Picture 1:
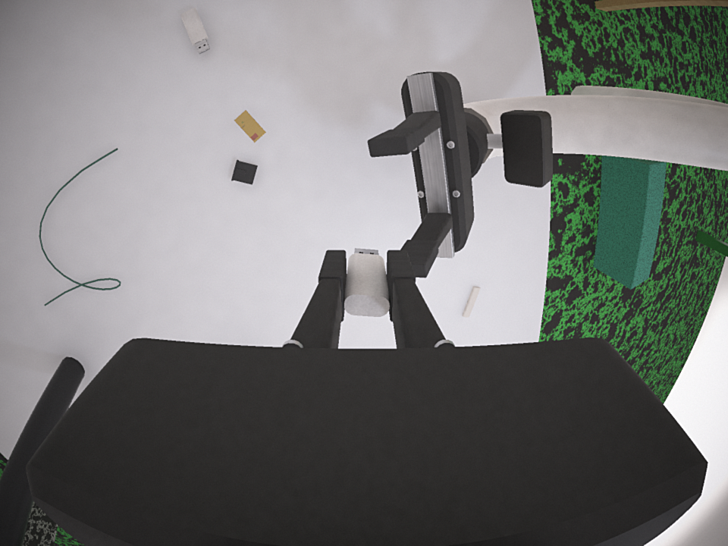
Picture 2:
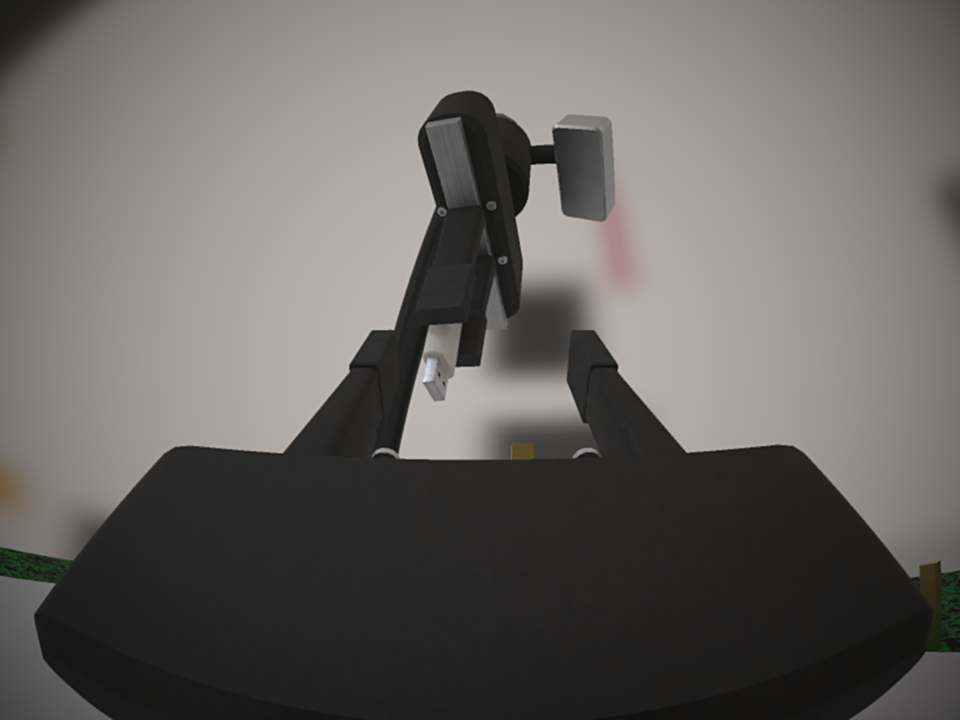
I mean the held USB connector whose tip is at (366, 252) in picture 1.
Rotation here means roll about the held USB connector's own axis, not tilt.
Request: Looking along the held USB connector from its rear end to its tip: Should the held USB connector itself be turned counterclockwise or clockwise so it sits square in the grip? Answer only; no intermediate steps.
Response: counterclockwise

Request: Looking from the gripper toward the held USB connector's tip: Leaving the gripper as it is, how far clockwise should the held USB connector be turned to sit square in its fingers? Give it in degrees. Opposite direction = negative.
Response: -5
